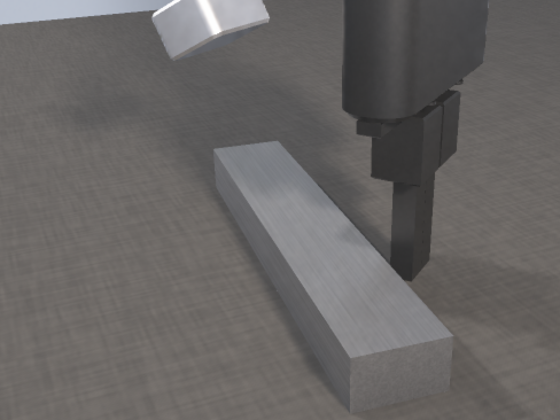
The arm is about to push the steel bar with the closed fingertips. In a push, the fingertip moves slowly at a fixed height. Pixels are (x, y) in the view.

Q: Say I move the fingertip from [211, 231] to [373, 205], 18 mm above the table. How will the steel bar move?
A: It slides, and turns clockwise by about 35° (seen from above).
